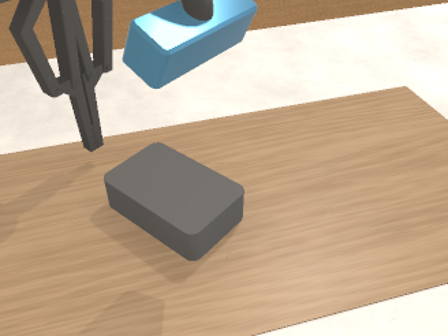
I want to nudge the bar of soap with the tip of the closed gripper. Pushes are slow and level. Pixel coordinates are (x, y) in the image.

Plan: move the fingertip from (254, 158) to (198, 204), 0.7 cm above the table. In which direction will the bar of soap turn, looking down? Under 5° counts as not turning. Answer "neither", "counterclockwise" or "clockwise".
clockwise
